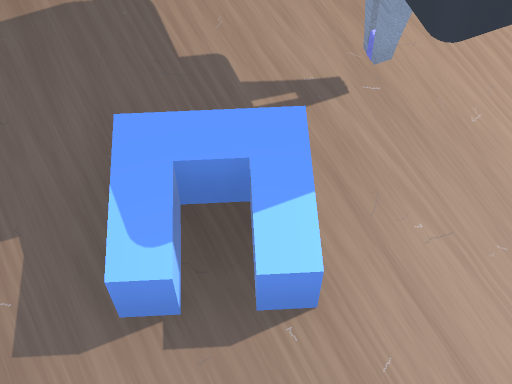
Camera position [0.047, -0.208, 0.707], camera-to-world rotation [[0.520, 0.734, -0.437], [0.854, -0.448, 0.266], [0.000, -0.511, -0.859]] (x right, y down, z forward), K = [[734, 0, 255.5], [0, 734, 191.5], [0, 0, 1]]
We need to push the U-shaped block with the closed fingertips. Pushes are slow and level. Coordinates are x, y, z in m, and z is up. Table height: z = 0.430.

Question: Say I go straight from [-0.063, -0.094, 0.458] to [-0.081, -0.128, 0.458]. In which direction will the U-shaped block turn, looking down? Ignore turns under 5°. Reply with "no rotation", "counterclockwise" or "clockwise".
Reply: no rotation
